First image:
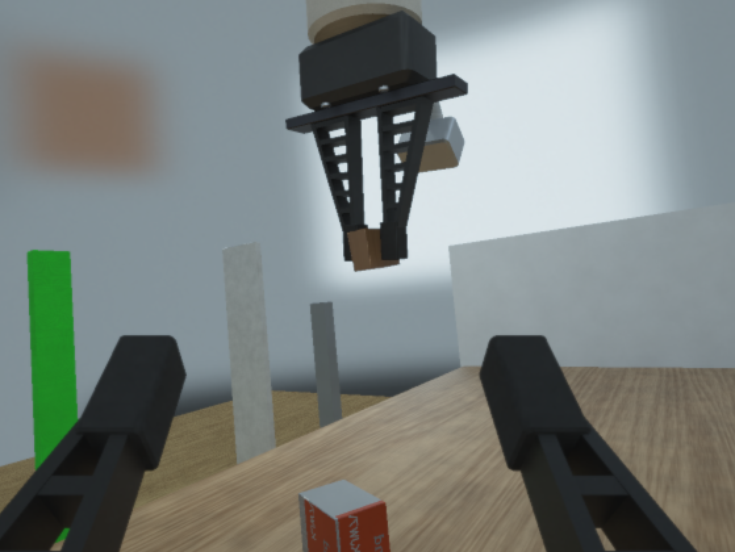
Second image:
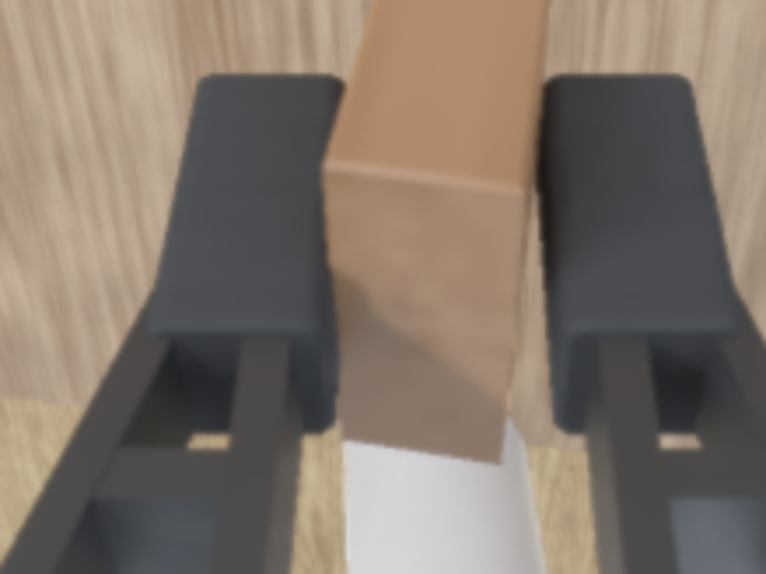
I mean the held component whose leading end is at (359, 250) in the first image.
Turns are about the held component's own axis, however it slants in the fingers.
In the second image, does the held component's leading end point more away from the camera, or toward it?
Away
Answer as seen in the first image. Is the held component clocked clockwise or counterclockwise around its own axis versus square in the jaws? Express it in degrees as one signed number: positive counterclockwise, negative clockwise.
9
